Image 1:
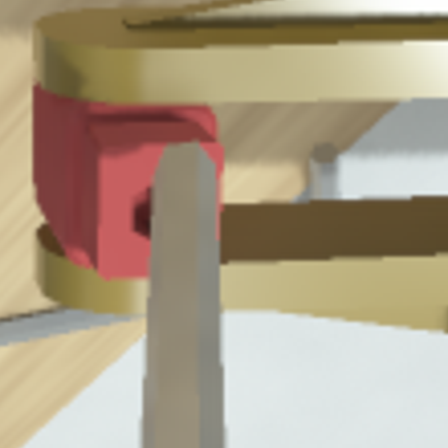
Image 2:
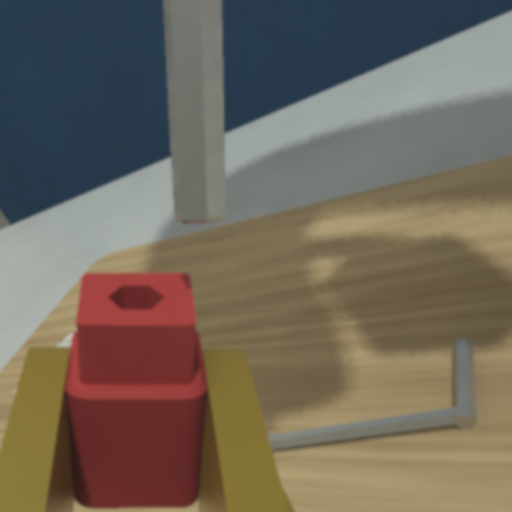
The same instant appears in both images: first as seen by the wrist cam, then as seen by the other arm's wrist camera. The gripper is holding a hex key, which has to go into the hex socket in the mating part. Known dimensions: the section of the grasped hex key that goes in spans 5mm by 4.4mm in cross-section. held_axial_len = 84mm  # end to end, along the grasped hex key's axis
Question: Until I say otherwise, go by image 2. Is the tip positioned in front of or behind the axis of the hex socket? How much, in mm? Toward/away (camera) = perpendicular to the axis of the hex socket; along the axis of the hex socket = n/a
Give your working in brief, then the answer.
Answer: Image 2: tip at (199,220), hex socket at (136,297)
Image 1: tip at (185,168), hex socket at (160,212)
Let g be the gap along the axis, d the offset away from image 2's camera, and s the offset to the right in image 2
s ≈ 6.0 mm
In image 2 it looks 7.2 mm out along the axis: 0.87 g + 0.49 d - 0.02 s = 7.2
In image 1 it looks -1.4 mm out along the axis: 0.38 g - 0.62 d - 0.69 s = -1.4
Solving: g = 8.1 mm, d = 0.5 mm
=> Behind, 0.5 mm

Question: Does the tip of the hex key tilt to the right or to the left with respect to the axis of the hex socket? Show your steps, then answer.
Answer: Tip at (199,220)
10 mm back along its center line: (195,105)
If it were straight, that would be at (206,108)
The difference has a component of 9.7 px to the left
At about 11.53 px/mm, that's 9.7 / 11.53 = 0.8 mm
Its rear end leans asin(0.8 / 10) = 5° that way, so its tip points to the right
=> Right

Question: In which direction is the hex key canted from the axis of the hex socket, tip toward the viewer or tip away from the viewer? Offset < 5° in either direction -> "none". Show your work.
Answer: If it were straight, the hex key would be seen about 67° from end-on
It's seen about 81° from end-on
Its rear end leans 81 - 67 = 14° away from the viewer, so its tip points toward the viewer
=> Toward

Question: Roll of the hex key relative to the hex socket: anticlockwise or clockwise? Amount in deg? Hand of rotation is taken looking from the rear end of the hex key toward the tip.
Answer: Clockwise, 19°

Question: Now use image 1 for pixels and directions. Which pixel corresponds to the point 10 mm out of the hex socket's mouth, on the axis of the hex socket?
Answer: (189,249)

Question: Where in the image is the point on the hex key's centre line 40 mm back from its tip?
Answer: (182,401)

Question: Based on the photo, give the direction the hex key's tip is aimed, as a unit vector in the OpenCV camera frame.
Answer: [0.03, -0.59, 0.81]

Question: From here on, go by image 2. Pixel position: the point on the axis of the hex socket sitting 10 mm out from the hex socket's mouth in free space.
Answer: (136,201)

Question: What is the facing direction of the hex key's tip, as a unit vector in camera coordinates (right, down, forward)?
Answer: [0.07, 0.92, 0.38]

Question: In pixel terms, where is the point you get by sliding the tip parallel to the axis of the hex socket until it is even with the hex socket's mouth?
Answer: (195,296)

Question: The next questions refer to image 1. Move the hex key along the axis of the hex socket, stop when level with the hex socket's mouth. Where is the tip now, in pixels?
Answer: (160,141)
